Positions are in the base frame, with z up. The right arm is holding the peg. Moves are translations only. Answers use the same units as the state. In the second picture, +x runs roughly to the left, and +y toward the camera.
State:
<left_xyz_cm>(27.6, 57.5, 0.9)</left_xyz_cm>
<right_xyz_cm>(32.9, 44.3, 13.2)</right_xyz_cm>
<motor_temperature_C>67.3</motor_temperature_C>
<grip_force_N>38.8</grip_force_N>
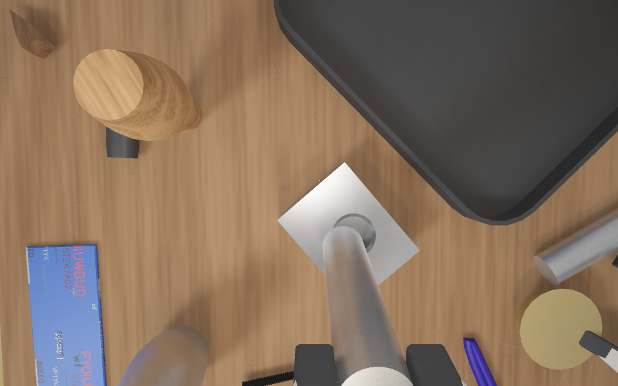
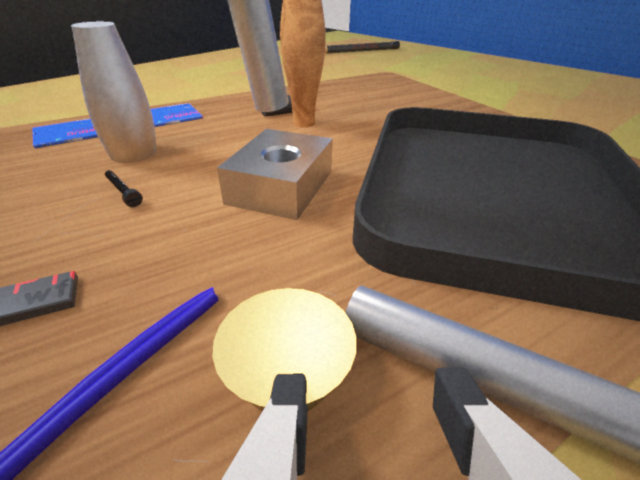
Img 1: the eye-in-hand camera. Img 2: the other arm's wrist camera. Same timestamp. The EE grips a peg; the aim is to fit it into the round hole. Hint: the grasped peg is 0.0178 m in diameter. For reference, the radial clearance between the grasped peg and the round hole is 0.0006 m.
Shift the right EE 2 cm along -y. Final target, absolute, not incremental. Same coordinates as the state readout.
(32.9, 42.3, 13.2)
